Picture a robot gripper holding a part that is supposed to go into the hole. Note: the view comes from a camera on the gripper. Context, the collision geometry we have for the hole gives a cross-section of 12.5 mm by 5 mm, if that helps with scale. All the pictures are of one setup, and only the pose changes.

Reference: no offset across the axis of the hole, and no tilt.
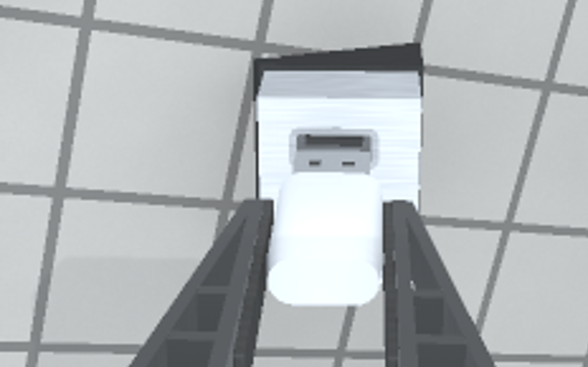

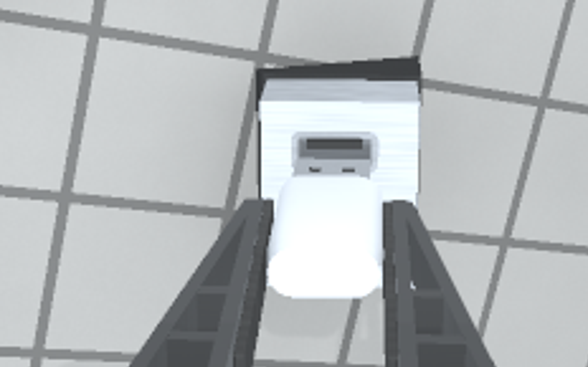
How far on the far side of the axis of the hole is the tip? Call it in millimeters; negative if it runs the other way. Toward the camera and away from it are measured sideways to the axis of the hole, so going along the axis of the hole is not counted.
-0.1
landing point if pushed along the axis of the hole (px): [334, 151]
